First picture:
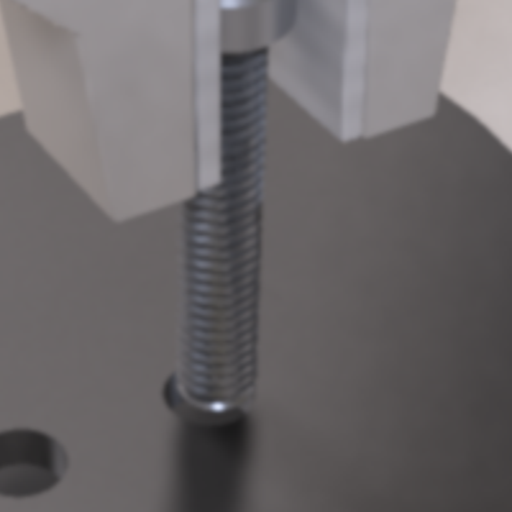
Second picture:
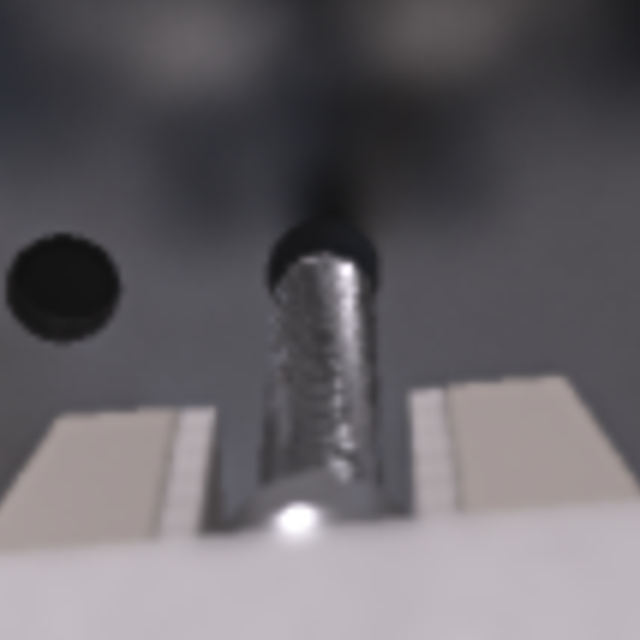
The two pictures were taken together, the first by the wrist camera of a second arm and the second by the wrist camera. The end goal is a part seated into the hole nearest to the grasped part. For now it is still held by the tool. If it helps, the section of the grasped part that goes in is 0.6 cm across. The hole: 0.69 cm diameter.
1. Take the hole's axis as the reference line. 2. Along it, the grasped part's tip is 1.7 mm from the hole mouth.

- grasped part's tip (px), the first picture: [216, 384]
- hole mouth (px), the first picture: [208, 393]
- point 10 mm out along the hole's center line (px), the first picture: [213, 291]
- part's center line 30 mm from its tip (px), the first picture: [223, 44]
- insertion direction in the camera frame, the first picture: [-0.07, 0.76, 0.65]
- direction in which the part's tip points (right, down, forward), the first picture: [-0.05, 0.77, 0.63]
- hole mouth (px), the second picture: [323, 272]
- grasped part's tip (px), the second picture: [324, 300]
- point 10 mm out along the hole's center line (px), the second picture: [323, 341]
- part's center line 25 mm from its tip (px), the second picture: [320, 494]
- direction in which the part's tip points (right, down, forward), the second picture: [-0.05, -0.14, 0.99]
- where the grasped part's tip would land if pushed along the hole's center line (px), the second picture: [324, 289]
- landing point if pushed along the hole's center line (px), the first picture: [215, 401]
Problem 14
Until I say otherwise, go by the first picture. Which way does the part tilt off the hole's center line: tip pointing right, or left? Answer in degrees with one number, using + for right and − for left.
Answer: 1
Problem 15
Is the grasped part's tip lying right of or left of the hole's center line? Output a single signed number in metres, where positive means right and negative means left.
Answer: 0.0005
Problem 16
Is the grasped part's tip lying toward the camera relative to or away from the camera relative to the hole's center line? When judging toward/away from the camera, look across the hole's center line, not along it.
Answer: toward
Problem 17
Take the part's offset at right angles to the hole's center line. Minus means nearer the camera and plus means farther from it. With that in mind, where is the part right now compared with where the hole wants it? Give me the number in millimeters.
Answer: -0.9 mm
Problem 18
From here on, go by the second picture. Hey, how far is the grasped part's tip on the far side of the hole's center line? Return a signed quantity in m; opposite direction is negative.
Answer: 0.0010
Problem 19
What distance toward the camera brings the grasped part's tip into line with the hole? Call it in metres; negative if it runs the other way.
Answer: 0.0010
